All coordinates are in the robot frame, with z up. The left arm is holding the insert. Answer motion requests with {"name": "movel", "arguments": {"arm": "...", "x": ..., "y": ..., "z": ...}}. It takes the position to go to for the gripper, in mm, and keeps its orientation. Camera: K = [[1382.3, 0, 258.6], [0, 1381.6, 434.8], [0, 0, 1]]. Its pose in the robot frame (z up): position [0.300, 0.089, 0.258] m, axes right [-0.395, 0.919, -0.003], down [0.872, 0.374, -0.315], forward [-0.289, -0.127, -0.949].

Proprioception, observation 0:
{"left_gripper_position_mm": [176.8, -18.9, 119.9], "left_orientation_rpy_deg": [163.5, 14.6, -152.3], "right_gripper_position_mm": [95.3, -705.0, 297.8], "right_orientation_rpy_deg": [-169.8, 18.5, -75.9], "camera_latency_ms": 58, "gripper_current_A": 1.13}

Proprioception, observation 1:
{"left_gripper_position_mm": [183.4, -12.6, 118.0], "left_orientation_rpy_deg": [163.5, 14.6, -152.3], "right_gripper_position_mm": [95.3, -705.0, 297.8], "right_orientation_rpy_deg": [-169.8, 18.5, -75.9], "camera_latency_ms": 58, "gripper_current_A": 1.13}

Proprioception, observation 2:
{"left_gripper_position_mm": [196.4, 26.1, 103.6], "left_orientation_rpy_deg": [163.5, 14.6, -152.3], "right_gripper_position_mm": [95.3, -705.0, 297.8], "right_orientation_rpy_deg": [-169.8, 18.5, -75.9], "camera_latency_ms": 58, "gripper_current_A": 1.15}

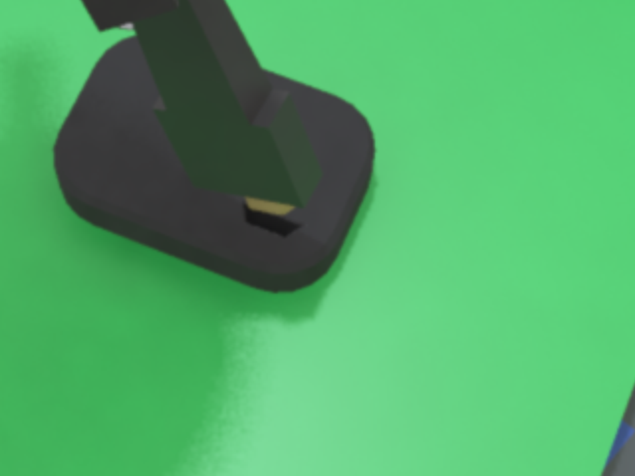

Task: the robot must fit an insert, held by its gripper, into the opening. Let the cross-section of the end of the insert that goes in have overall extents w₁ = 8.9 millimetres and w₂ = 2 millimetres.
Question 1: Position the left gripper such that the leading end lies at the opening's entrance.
{"name": "movel", "arguments": {"arm": "left", "x": 196.0, "y": 25.9, "z": 97.8}}
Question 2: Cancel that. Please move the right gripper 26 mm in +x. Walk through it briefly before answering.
Now at [95.3, -705.0, 297.8]
Move by [26.0, 0.0, 0.0]
x: 95.3 + 26.0 = 121.3
y: -705.0 + 0.0 = -705.0
z: 297.8 + 0.0 = 297.8
So: {"name": "movel", "arguments": {"arm": "right", "x": 121.3, "y": -705.0, "z": 297.8}}
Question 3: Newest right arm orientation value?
[-169.8, 18.5, -75.9]
